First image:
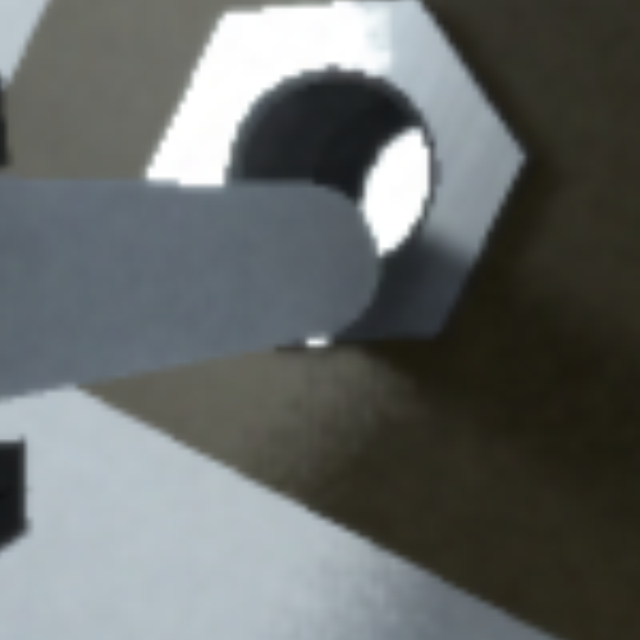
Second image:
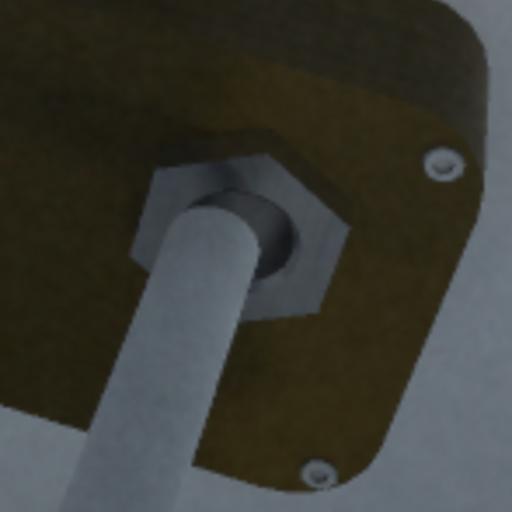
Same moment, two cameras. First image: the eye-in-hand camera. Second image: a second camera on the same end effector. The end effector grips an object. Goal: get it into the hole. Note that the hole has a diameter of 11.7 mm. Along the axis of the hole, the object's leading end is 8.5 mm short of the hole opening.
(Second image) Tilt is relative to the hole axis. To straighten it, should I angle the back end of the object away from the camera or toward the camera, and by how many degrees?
Away from the camera, 2 degrees
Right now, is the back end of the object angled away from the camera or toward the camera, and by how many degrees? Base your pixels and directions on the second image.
Toward the camera, 2 degrees
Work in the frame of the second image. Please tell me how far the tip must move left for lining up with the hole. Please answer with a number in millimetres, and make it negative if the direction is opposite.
-2.4
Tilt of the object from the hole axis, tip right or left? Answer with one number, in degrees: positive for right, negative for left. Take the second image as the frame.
4
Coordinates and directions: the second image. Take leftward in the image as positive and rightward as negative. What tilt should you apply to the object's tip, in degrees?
4°
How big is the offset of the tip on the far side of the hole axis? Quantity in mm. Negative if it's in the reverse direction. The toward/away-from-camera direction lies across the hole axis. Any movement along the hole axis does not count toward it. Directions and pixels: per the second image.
-5.3
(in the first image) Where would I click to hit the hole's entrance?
(330,172)
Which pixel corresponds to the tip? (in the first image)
(302,261)
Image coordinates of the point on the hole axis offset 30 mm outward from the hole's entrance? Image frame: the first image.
(205,141)
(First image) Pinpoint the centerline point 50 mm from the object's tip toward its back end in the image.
(115,277)
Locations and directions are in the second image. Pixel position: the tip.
(212,245)
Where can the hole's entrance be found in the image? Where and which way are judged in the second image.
(237,242)
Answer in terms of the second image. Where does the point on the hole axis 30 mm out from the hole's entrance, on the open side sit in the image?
(197,431)
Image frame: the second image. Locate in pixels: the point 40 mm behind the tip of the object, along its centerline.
(119,505)
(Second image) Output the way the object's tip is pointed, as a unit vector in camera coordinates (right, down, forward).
[0.31, -0.47, 0.83]
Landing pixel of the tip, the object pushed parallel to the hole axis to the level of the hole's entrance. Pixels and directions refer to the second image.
(223,197)
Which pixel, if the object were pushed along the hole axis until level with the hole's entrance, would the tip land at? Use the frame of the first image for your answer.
(334,266)
